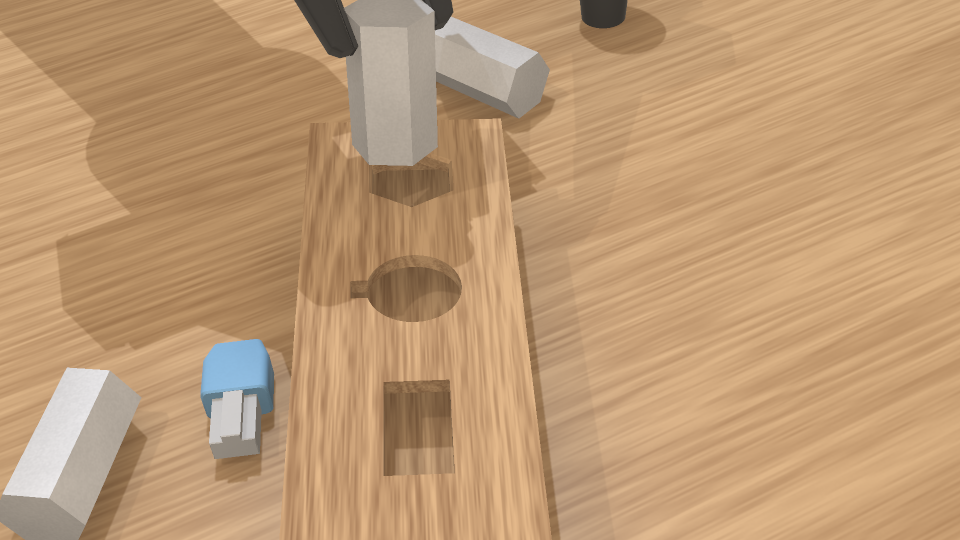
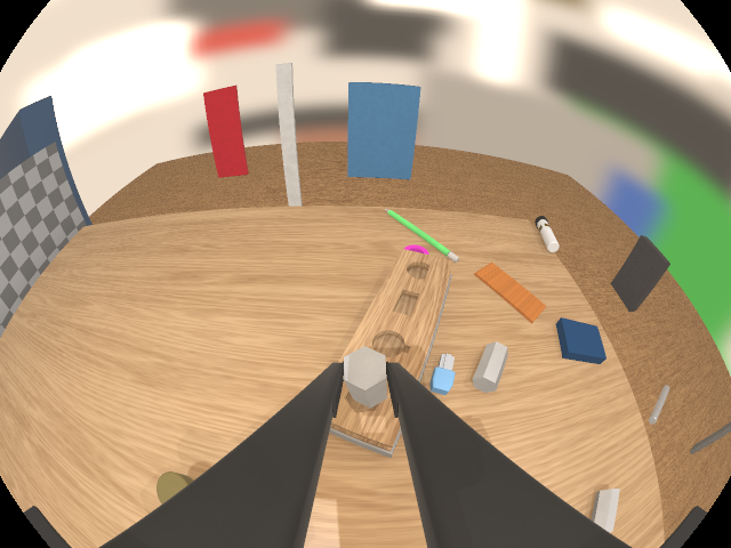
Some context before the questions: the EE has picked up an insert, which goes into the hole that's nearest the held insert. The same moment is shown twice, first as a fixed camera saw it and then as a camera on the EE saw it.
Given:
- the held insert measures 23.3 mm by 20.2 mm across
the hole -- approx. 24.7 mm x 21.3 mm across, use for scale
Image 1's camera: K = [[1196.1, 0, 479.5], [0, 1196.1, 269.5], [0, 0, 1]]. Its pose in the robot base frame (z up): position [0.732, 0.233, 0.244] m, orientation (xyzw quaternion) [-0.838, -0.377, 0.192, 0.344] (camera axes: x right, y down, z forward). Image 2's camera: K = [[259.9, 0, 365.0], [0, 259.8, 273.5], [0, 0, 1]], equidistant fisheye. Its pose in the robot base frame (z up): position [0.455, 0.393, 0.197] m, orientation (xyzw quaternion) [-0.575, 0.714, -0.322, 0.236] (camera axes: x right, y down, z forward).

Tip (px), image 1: [394, 145]
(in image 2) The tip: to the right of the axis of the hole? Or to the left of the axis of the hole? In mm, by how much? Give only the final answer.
3.9 mm right
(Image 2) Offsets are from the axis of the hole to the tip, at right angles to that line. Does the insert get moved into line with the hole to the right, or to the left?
left
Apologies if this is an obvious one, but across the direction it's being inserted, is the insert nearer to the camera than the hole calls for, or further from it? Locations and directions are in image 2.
nearer
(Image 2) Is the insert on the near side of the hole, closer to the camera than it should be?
Yes
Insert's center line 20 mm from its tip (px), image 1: [391, 79]
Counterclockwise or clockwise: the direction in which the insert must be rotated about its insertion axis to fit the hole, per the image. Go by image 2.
clockwise
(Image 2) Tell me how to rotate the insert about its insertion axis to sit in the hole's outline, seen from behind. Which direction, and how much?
Clockwise, 24 degrees
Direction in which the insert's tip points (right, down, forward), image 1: [0.00, 0.81, 0.59]
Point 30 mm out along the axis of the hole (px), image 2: [361, 375]
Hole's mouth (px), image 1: [410, 175]
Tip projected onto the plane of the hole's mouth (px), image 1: [396, 177]
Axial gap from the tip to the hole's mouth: 11.1 mm
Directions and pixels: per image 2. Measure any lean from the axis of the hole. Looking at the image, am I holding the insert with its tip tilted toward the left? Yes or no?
No
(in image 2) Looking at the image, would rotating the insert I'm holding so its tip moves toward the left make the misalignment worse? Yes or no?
No
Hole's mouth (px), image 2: [364, 395]
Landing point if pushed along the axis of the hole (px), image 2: [370, 396]
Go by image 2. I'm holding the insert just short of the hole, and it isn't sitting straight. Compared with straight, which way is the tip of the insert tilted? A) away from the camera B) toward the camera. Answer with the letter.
A
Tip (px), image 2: [369, 390]
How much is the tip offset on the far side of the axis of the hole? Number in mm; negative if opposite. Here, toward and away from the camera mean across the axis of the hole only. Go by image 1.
-0.5
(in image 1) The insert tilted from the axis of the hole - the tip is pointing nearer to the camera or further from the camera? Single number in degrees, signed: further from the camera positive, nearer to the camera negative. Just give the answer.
-7
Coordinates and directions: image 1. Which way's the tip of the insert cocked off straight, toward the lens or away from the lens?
Toward
